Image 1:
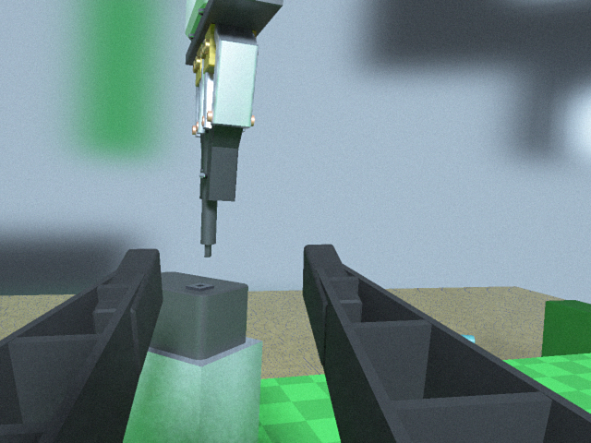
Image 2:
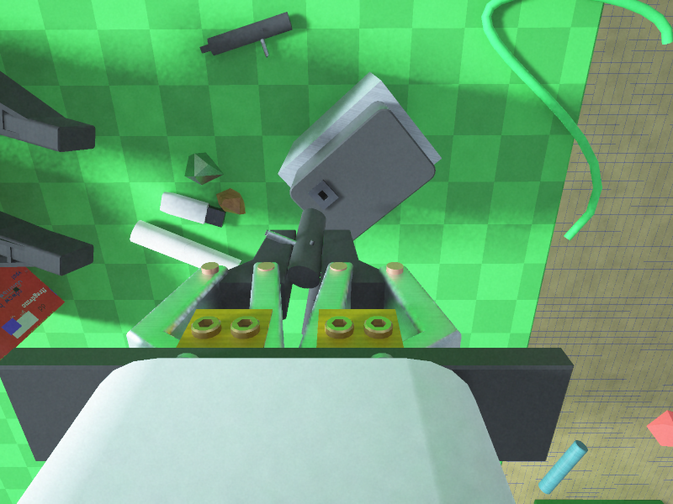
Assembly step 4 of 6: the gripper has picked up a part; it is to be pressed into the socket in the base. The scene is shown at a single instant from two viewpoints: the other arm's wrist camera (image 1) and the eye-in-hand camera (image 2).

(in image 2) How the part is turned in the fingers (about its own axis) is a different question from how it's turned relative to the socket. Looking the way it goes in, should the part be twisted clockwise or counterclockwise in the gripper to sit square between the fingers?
It should be twisted counterclockwise in the gripper.

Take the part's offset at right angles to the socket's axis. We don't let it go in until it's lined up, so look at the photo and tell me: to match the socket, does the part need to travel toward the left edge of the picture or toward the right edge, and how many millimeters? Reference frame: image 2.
Toward the right edge, 2.5 mm

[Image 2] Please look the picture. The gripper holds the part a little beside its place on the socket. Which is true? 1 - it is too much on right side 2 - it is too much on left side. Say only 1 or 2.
2

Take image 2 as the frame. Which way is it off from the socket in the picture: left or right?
Left

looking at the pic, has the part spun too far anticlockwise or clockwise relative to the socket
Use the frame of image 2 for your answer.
anticlockwise

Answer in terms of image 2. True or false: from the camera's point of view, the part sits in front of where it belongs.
False
